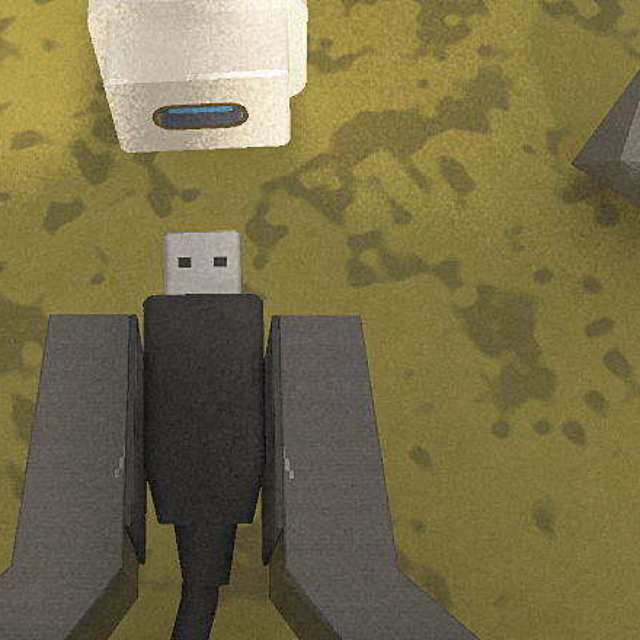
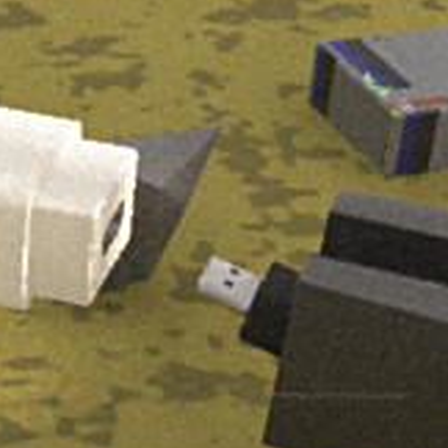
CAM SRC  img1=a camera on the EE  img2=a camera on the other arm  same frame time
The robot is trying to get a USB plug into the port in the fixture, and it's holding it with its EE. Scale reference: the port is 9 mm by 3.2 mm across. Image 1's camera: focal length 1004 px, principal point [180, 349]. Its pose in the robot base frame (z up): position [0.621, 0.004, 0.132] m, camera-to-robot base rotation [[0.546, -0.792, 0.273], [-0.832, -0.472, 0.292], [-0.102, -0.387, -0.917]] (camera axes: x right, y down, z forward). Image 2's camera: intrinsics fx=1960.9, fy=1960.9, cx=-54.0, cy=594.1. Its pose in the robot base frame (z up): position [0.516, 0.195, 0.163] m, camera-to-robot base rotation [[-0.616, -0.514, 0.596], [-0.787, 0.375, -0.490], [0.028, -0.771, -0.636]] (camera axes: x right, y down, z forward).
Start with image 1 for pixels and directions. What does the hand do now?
Swing the USB plug's rear end 15° toward the camera, pivoting on its tip. Roll it 5° counterclockwise, as seen from its rear end. Move the USB plug 4 mm toward the camera. Then slide it straight in.

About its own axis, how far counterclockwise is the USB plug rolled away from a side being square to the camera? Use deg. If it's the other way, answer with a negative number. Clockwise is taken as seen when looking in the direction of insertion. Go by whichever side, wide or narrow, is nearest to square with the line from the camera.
0
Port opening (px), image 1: [200, 116]
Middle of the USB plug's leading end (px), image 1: [202, 233]
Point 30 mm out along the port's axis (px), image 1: [197, 384]
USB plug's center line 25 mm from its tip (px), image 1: [204, 475]
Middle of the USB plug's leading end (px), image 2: [203, 274]
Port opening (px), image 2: [113, 227]
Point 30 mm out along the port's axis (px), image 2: [355, 275]
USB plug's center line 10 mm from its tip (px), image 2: [277, 308]
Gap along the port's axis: 12 mm
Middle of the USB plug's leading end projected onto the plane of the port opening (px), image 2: [110, 256]
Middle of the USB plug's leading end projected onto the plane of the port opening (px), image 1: [202, 138]

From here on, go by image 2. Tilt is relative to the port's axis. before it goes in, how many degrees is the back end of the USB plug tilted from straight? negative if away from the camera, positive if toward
-8°

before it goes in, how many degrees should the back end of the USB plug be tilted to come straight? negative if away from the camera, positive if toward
+8°
